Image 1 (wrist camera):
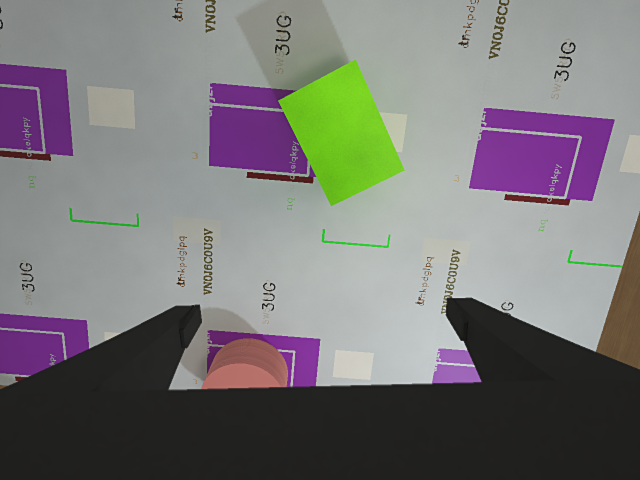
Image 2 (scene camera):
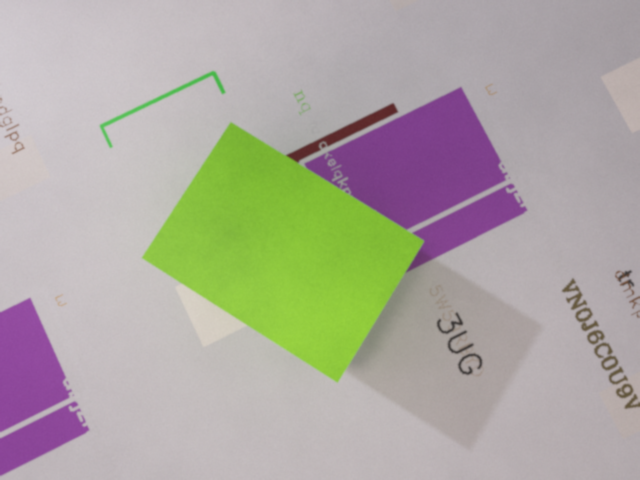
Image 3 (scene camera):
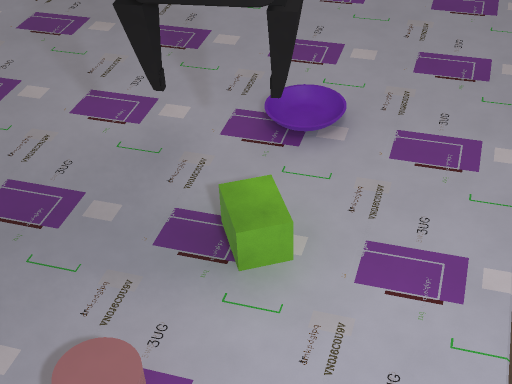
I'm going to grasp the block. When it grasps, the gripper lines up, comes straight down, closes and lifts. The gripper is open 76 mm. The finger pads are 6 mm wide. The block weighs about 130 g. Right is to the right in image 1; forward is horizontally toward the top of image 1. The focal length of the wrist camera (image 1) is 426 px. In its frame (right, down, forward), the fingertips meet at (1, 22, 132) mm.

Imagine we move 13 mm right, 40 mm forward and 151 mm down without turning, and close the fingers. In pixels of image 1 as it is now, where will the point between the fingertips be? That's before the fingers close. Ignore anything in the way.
(343, 142)

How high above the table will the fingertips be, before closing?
25 mm

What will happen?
It's held firmly, and lifts cleanly.
